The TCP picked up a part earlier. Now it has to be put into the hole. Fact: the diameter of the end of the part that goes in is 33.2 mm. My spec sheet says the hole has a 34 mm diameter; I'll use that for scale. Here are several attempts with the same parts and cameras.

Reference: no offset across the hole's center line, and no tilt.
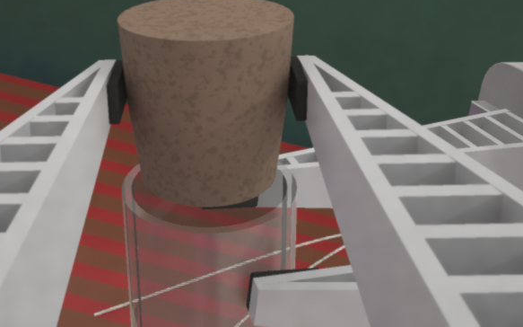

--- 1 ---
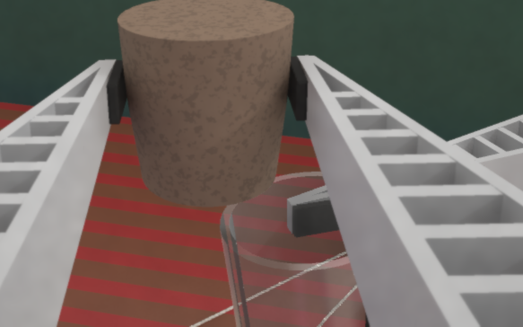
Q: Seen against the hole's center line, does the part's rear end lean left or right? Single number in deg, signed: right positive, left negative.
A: 8
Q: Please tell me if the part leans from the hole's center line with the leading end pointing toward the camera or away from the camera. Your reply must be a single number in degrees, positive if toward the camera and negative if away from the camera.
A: 0
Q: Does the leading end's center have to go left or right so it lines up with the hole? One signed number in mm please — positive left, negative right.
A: -19.6
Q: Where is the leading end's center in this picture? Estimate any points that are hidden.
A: (208, 171)

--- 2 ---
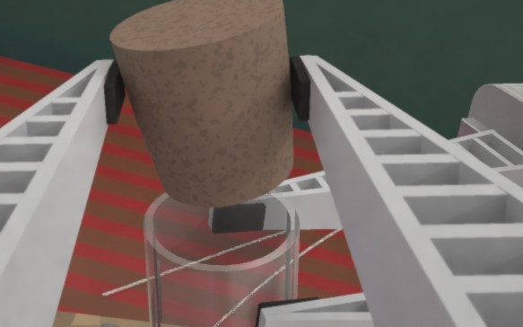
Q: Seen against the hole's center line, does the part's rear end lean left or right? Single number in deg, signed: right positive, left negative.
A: -10
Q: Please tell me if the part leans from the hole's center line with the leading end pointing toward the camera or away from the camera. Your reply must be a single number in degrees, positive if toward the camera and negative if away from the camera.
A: 1
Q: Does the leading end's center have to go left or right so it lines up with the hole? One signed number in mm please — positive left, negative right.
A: 1.5
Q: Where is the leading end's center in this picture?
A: (227, 168)

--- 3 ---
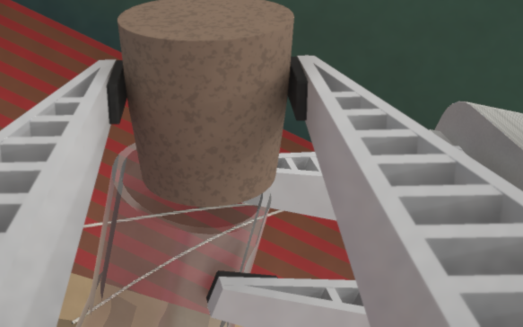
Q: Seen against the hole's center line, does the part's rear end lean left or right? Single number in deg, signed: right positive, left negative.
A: -13
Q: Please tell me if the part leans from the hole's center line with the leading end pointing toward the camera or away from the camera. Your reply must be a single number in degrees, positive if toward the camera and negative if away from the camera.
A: 4
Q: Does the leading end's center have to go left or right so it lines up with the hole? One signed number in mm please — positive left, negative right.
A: 3.1
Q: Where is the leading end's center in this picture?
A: (208, 171)
